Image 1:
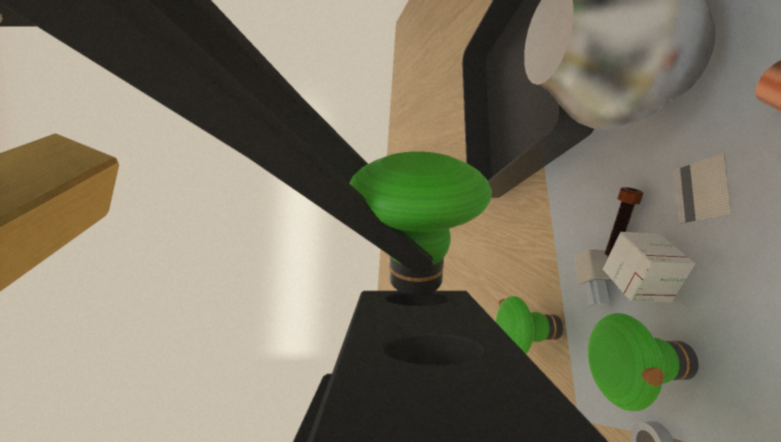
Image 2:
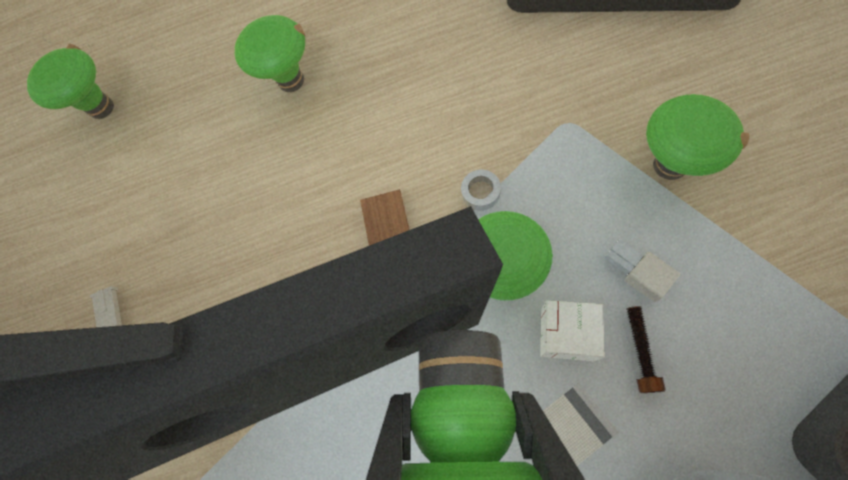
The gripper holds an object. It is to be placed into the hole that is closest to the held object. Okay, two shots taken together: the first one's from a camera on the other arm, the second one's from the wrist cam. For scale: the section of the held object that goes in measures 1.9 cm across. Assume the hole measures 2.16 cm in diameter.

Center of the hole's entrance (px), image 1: [417, 298]
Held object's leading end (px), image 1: [415, 280]
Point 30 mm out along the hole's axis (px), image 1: [417, 212]
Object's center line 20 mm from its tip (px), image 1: [417, 230]
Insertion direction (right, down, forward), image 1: [0.00, 1.00, 0.03]
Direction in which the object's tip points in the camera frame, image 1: [-0.01, 0.91, 0.42]
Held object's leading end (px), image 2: [459, 339]
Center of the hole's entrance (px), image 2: [428, 328]
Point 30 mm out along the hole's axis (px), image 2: [486, 456]
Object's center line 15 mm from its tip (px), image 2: [462, 407]
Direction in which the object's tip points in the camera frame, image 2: [-0.01, -0.90, 0.43]
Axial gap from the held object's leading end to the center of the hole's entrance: 5.3 mm
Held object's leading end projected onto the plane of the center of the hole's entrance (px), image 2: [449, 319]
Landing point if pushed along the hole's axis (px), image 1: [415, 295]
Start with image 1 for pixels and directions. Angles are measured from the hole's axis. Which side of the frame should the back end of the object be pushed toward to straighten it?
Left
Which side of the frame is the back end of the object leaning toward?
Right
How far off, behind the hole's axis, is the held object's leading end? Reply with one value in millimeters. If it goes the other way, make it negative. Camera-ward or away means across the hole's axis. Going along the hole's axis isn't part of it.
+5.4
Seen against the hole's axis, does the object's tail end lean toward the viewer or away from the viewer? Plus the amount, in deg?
Toward, 23°
